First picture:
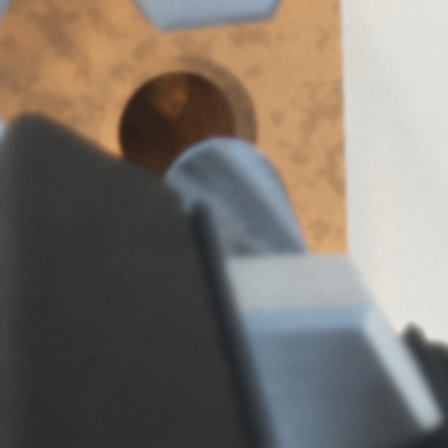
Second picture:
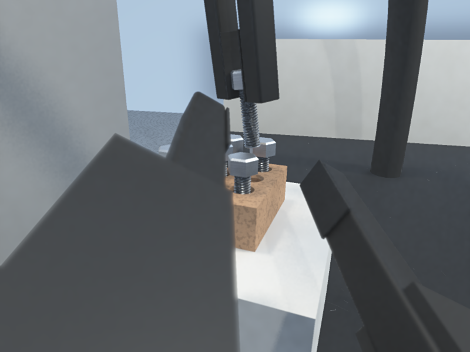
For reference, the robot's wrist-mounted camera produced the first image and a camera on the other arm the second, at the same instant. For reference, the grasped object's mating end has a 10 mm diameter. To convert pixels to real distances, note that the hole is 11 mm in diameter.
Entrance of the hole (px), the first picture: (180, 135)
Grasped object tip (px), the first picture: (221, 196)
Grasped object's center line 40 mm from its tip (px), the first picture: (284, 400)
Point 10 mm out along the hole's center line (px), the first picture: (201, 159)
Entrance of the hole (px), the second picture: (252, 178)
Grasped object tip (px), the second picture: (252, 146)
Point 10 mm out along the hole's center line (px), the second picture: (253, 163)
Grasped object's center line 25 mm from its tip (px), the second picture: (248, 105)
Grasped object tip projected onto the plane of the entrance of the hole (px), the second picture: (251, 178)
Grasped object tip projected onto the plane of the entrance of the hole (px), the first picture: (173, 142)
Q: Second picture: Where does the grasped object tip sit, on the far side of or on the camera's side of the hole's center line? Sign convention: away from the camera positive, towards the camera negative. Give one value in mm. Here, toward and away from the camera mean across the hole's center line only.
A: -0.3
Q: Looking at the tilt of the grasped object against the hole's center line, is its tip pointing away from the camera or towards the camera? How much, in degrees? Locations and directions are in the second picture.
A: Away, 3°
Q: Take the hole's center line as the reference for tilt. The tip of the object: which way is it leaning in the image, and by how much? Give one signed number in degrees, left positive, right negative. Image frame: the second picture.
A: -7°
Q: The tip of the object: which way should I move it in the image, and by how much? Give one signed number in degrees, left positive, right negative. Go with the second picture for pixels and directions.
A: 7°
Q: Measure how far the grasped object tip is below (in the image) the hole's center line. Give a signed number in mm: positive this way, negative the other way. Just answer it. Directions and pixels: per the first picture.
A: 0.6
